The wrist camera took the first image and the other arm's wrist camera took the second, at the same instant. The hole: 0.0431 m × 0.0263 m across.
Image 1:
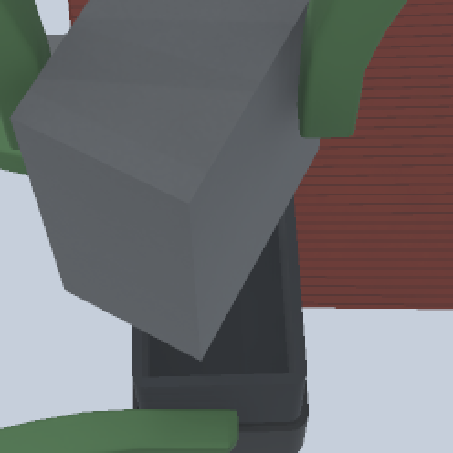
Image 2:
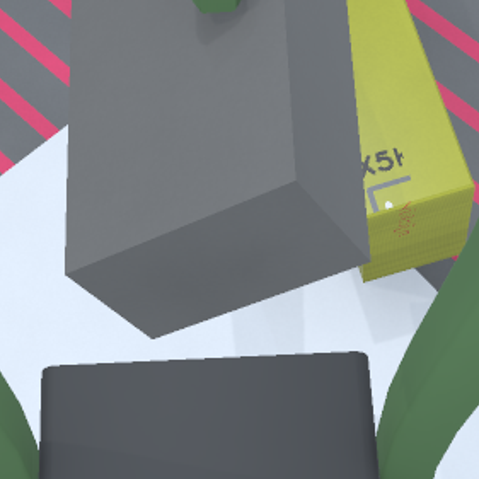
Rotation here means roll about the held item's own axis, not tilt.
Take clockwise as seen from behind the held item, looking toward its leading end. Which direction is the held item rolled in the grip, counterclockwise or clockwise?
Clockwise
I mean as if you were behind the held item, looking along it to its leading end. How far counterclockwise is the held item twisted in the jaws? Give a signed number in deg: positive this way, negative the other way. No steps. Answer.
-30
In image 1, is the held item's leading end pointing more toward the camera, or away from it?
Away
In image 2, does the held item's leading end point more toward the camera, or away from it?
Toward
